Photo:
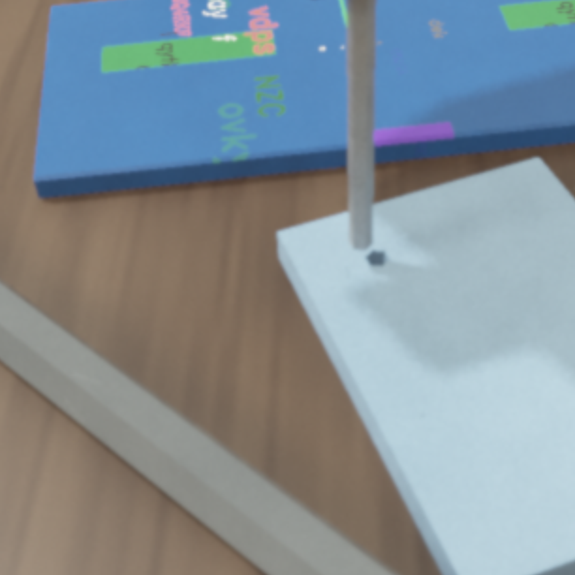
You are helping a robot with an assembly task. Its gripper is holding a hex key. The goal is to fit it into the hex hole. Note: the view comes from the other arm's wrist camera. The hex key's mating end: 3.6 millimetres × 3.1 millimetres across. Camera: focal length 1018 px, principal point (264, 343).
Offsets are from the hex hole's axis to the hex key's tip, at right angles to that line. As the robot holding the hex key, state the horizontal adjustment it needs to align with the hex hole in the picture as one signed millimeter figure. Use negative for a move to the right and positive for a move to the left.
-3 mm
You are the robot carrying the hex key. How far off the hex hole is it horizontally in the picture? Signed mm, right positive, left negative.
-3 mm
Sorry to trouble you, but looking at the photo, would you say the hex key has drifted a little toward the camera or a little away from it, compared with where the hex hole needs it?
toward
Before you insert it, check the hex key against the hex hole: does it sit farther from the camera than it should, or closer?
Closer
